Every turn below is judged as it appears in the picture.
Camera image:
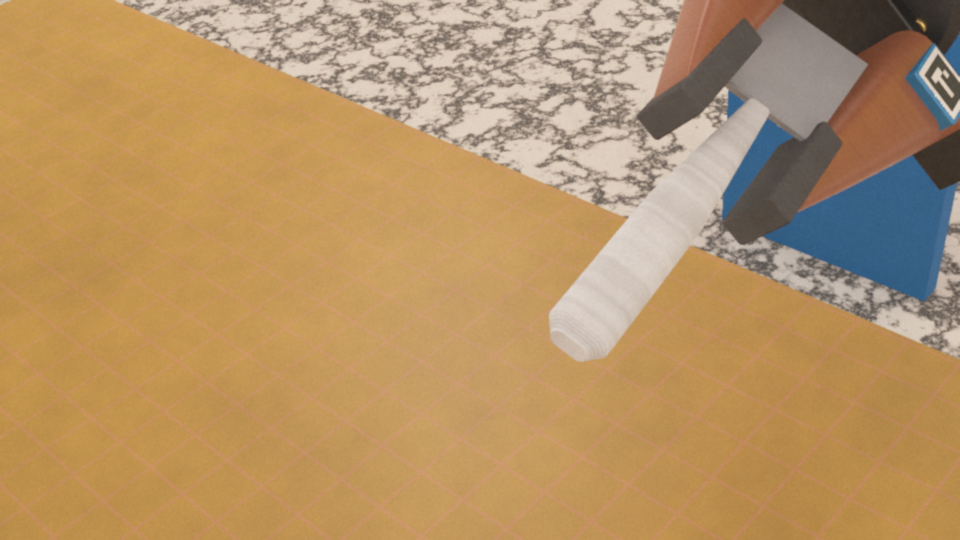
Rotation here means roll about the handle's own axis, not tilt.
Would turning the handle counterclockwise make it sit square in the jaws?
No
